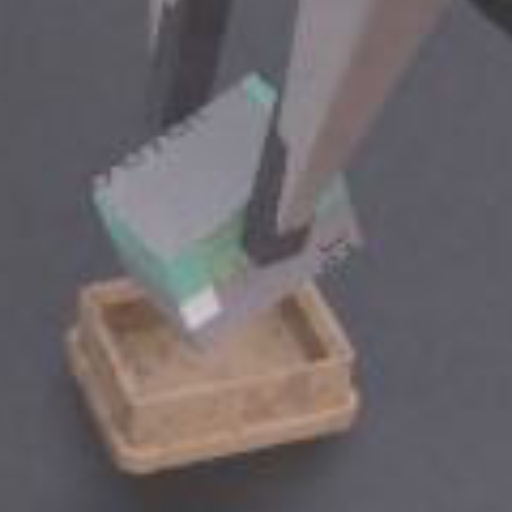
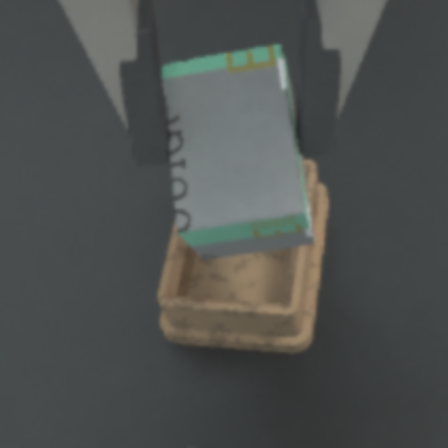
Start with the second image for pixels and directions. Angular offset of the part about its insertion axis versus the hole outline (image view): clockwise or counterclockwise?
counterclockwise
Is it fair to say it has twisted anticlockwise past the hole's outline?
Yes
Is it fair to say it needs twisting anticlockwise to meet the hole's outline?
No
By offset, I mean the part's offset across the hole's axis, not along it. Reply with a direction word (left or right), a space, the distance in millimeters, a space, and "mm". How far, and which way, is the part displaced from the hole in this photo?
right 5 mm
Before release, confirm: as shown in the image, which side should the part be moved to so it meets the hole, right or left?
Left
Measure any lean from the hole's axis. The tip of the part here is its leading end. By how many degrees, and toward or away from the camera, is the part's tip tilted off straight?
20 degrees, away from the camera.
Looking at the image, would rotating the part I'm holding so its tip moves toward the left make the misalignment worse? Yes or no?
No
